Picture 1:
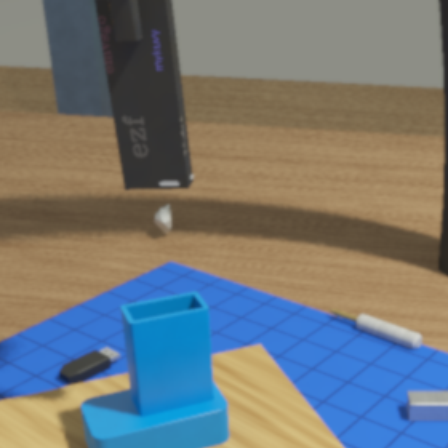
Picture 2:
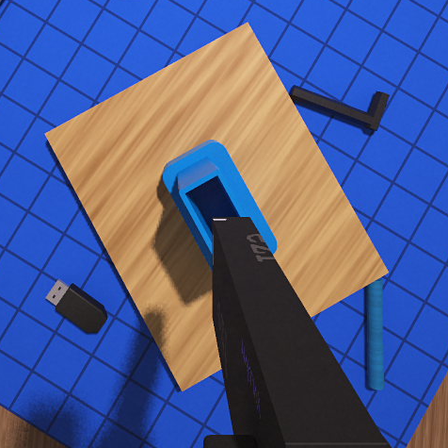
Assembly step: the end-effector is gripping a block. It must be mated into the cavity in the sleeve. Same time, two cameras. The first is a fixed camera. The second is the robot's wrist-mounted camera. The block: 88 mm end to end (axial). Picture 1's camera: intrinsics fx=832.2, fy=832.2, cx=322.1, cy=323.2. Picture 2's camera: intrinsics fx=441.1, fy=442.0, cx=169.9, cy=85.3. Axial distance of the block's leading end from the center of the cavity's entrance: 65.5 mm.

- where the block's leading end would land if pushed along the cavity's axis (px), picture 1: [169, 303]
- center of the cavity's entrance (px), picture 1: [164, 307]
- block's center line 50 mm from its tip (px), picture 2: [265, 369]
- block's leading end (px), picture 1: [159, 185]
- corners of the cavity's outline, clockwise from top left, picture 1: [125, 306], [193, 294], [203, 307], [133, 321]
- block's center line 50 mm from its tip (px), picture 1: [145, 82]

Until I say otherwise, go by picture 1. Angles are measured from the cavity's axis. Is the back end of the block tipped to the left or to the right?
left

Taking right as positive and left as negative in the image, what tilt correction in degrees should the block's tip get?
-3°
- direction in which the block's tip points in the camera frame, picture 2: [0.00, 0.00, 1.00]

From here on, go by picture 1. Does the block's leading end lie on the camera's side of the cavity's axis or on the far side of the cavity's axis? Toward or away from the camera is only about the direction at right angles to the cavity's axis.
far side

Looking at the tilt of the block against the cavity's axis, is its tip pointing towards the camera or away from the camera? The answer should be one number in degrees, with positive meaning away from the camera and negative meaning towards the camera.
-1

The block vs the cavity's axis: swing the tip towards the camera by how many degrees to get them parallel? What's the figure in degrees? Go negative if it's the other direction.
-1
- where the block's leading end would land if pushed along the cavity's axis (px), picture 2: [210, 216]

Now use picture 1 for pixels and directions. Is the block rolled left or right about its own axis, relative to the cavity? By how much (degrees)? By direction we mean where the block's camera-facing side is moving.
left, 29°

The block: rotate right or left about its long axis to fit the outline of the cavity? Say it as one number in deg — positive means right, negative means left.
+29
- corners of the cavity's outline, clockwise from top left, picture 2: [184, 193], [217, 175], [256, 246], [224, 265]
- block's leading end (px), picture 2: [231, 267]
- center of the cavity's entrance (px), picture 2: [220, 220]

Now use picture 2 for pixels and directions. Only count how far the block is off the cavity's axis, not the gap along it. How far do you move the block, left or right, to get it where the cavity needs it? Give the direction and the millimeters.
4.6 mm right

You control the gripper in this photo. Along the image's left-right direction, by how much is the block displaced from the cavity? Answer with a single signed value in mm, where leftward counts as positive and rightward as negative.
+4.6 mm
